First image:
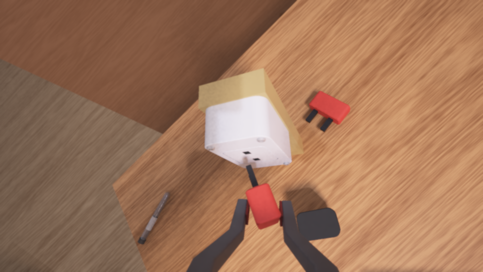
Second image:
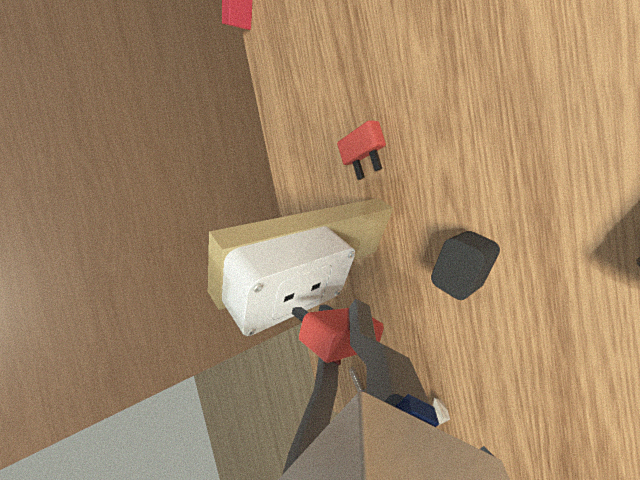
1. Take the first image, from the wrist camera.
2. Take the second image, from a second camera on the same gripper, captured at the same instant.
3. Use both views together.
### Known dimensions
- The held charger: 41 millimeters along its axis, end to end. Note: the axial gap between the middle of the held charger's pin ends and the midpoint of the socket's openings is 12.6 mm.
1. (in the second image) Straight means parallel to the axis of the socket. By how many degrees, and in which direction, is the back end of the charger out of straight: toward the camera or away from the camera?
15°, toward the camera

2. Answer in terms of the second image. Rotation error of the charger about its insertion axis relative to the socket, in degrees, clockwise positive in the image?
+18

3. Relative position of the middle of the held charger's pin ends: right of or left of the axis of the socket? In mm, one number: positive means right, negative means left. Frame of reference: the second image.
-3.8
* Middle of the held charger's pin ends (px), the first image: [249, 170]
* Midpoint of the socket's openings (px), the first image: [252, 156]
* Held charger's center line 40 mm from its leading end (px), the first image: [268, 222]
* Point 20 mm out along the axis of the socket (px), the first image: [253, 181]
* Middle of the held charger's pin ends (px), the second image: [309, 308]
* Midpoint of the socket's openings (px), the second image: [303, 291]
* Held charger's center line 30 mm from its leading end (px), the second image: [343, 332]
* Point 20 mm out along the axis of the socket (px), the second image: [321, 313]
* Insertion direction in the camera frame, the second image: [-0.62, -0.55, 0.56]
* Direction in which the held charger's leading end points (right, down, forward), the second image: [-0.65, -0.27, 0.71]
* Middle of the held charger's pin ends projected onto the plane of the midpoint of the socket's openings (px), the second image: [297, 295]
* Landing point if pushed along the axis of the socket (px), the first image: [248, 155]
